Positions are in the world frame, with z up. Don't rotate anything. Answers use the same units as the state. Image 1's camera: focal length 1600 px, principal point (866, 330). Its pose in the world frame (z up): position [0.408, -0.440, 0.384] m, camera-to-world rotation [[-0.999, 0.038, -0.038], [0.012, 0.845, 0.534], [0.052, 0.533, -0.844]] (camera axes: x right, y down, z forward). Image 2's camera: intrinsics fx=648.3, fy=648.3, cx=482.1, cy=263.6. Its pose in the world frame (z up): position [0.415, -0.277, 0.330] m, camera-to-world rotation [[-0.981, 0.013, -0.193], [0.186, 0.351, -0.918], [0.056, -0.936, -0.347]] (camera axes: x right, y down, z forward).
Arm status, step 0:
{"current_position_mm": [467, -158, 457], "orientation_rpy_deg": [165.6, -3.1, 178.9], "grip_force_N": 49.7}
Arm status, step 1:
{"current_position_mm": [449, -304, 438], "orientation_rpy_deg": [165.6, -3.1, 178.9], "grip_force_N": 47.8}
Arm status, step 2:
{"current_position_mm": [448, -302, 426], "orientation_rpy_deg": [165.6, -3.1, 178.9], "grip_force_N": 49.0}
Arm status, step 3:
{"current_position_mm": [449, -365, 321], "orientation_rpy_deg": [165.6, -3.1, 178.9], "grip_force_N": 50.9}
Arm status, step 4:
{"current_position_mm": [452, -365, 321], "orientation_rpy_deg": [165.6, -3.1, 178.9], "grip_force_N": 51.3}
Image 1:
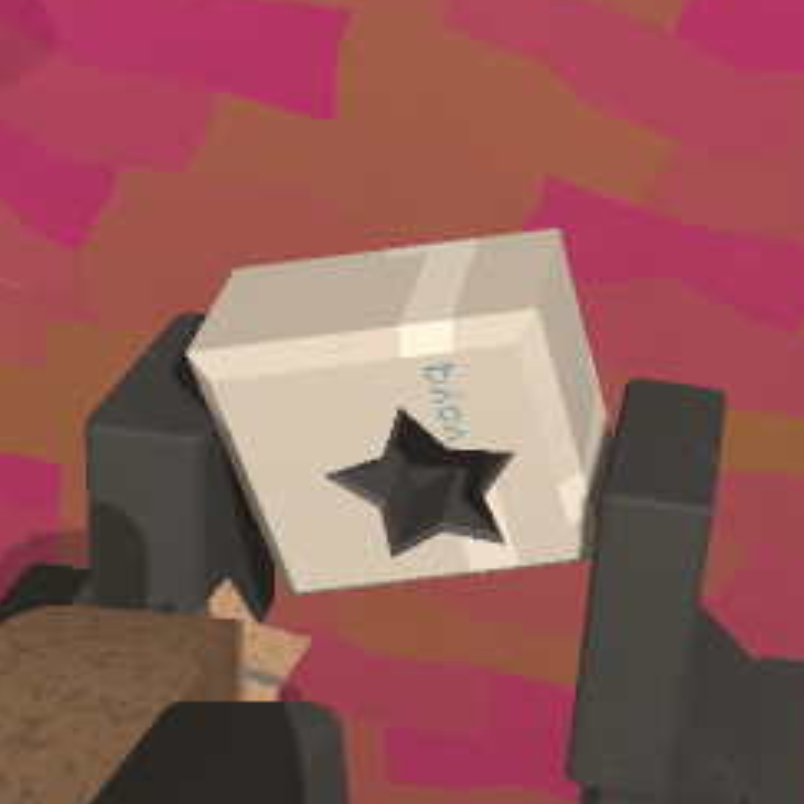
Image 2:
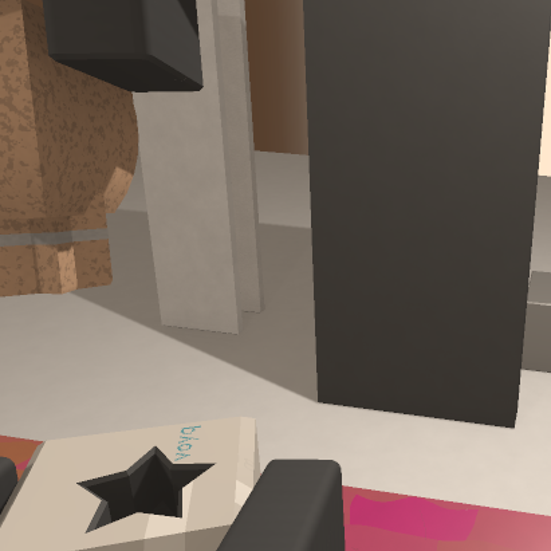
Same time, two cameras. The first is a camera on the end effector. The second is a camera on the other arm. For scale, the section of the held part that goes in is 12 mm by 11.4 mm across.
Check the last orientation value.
[165.6, -3.1, 178.9]
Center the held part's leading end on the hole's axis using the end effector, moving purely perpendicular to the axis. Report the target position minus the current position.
[-8, 5, 0]
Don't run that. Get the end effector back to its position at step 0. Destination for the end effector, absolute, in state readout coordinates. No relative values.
[467, -158, 457]
